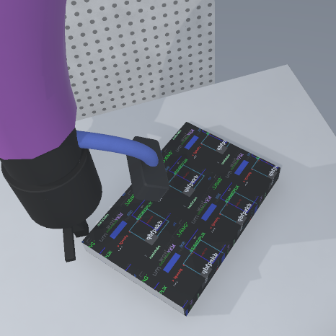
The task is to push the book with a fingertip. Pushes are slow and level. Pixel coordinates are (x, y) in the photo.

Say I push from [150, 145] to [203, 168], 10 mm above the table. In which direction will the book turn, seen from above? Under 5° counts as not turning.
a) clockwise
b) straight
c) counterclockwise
a
